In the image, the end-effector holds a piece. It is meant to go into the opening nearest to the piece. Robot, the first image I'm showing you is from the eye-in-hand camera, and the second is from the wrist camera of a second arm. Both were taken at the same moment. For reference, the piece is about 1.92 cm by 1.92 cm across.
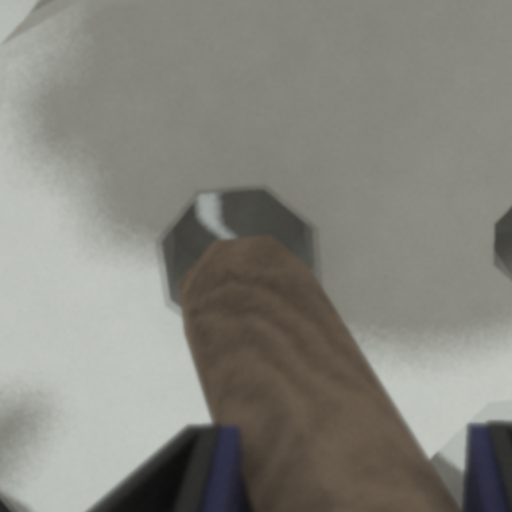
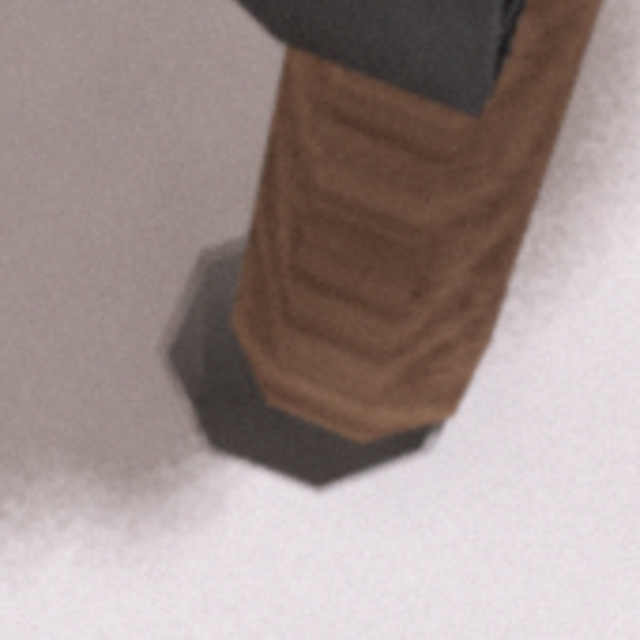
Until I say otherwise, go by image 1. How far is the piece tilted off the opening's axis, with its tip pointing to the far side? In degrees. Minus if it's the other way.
-1

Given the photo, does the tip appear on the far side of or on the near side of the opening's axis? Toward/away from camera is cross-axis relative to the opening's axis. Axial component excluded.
Far side

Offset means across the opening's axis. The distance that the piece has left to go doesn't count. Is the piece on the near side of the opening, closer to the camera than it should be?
No

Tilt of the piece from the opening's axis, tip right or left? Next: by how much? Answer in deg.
Left, 9°
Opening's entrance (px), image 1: (240, 267)
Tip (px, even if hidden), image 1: (245, 297)
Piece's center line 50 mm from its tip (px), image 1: (330, 482)
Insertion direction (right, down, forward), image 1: [-0.12, -0.54, 0.83]
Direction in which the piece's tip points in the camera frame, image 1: [-0.27, -0.54, 0.80]
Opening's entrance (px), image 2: (315, 349)
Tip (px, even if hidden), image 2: (358, 340)
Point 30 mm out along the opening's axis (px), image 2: (342, 158)
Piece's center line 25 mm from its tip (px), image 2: (410, 144)
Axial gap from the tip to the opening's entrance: 3.6 mm
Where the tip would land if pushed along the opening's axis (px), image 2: (355, 361)
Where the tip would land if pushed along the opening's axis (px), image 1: (244, 288)
